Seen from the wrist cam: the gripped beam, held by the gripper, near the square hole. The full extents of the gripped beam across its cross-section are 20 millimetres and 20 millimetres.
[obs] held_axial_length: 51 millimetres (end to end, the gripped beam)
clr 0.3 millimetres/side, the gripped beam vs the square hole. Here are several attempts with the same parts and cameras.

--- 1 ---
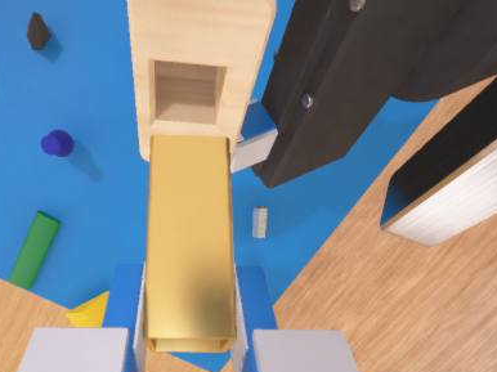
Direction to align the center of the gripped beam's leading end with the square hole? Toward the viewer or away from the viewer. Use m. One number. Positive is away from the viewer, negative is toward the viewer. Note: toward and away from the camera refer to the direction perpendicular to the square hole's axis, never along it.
+0.0049
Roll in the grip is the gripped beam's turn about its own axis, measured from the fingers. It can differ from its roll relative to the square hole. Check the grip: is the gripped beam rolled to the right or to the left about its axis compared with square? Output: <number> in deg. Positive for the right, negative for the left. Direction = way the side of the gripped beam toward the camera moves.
0.0
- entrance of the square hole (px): (188, 100)
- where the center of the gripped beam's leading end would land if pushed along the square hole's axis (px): (189, 85)
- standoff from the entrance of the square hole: 0.0266 m

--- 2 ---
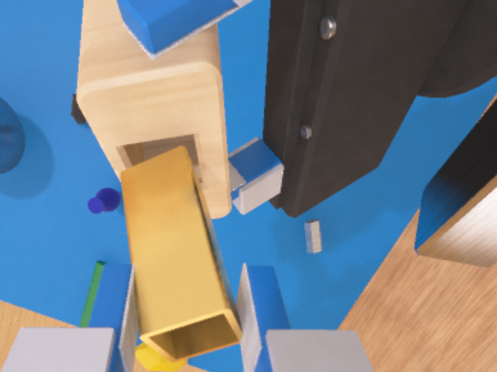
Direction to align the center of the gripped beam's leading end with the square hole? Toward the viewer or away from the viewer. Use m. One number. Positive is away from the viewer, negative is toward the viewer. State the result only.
+0.0021
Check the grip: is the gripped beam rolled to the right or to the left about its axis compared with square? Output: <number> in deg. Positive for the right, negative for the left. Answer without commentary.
-20.3
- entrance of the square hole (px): (166, 169)
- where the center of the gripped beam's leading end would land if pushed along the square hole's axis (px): (164, 165)
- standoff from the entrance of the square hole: 0.0075 m

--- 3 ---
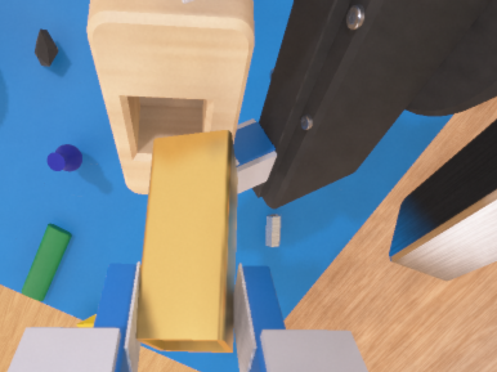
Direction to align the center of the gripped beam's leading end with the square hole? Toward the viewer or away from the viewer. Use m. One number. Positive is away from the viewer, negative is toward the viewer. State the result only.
+0.0022
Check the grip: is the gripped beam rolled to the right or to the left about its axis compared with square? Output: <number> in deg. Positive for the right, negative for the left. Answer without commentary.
-14.7
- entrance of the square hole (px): (168, 134)
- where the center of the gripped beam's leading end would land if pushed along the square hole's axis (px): (199, 129)
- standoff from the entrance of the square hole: 0.0104 m

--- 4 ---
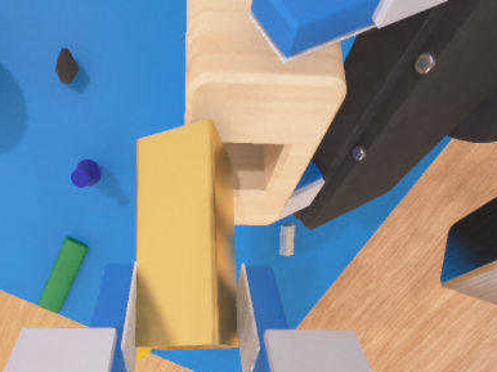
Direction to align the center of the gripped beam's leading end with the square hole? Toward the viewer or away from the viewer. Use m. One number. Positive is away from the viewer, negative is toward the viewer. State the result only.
+0.0113
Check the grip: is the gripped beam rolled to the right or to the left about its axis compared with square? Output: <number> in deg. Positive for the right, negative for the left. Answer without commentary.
-23.0
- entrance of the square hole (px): (240, 173)
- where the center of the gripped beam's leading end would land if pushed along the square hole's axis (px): (187, 147)
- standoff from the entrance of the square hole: 0.0019 m
